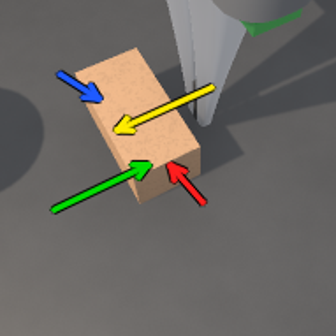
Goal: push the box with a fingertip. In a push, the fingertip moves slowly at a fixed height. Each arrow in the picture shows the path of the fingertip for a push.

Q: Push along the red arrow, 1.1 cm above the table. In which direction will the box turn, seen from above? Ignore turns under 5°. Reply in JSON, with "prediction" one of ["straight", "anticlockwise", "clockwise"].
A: {"prediction": "straight"}
